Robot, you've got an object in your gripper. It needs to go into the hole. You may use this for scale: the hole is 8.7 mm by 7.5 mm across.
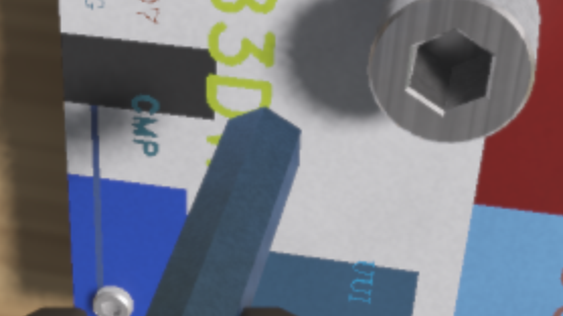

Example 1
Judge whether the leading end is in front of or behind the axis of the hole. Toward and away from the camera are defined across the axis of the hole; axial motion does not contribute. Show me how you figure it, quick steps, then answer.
Leading end at [264, 139], hole at [449, 72]
Gap along the axis ≈ 7.4 mm
Pushed straight in, it lands at [278, 104]
Its miss has a component of 73.6 px away from the viewer
Scale that way ≈ 9.12 px/mm
Offset = 73.6 / 9.12 = 8.1 mm
Final answer: behind
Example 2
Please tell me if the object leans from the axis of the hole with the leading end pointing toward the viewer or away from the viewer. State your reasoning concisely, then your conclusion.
If it were straight, the object would be seen about 31° from end-on
It's seen about 36° from end-on
Its back end leans 36 - 31 = 5° away from the viewer, so its leading end points toward the viewer
Final answer: toward
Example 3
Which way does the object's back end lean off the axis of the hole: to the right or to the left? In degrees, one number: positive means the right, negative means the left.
-1
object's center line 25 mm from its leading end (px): [202, 301]
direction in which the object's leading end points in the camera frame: [0.26, -0.68, 0.68]
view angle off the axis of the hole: 27 degrees
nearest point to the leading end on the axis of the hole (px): [443, 109]
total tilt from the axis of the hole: 5 degrees
